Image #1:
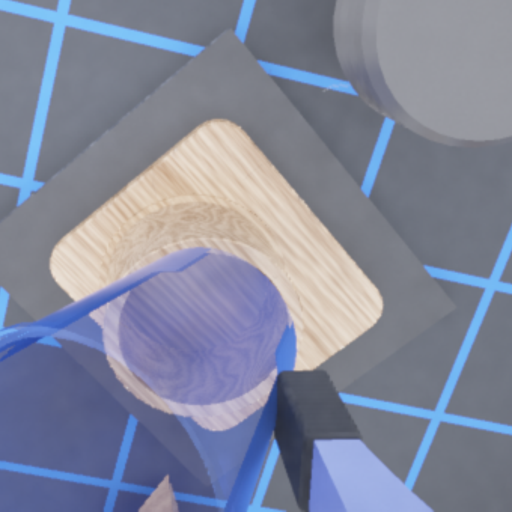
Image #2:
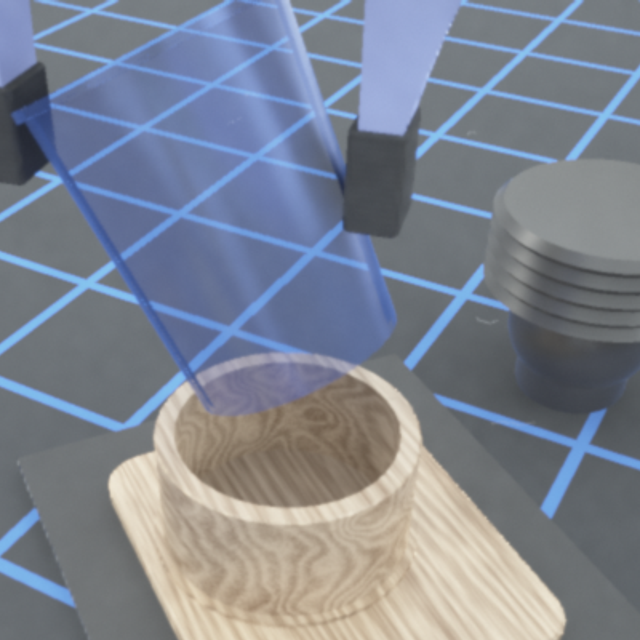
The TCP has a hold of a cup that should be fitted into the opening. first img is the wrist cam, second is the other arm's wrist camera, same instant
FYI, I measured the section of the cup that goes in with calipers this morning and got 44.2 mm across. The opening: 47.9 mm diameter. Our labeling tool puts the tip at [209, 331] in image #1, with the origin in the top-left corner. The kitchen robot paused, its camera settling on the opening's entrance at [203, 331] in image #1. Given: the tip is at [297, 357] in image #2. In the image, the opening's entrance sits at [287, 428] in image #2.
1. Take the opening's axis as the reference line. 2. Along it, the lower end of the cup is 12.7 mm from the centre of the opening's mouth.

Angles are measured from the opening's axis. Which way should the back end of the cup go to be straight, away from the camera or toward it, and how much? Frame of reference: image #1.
Away from the camera, 14 degrees.
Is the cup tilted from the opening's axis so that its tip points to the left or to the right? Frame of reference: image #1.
Right
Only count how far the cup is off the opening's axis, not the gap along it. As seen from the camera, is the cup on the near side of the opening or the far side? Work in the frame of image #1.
near
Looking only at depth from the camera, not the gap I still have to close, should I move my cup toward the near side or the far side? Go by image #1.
Toward the far side.
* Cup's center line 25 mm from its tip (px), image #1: [170, 377]
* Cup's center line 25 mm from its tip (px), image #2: [245, 249]
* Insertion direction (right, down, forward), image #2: [0.00, 0.74, 0.67]
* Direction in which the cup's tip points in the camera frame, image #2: [0.42, 0.81, 0.41]
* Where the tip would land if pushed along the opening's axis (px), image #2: [296, 405]
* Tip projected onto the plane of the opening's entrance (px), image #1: [203, 305]
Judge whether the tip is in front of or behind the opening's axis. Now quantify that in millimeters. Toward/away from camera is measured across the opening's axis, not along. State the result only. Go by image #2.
Behind, 7.9 mm
